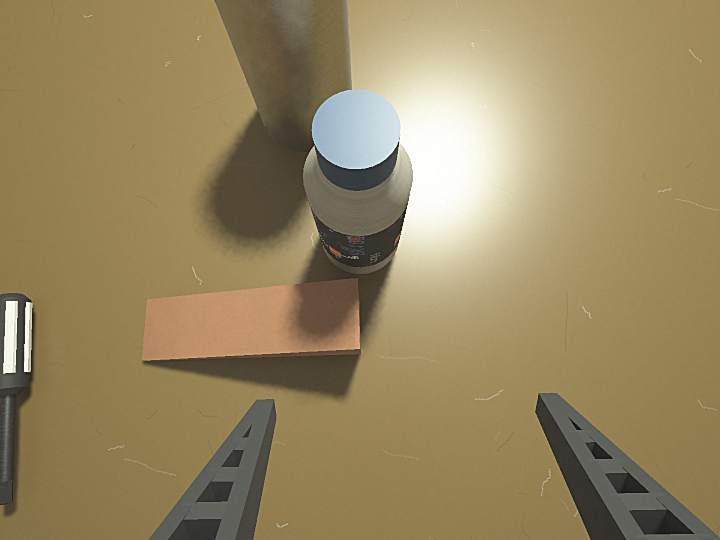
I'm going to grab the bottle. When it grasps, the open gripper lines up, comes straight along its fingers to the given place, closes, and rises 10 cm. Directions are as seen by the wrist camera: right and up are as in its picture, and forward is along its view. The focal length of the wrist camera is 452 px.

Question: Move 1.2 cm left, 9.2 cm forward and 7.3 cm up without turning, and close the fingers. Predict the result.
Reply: It's held firmly, and lifts cleanly.
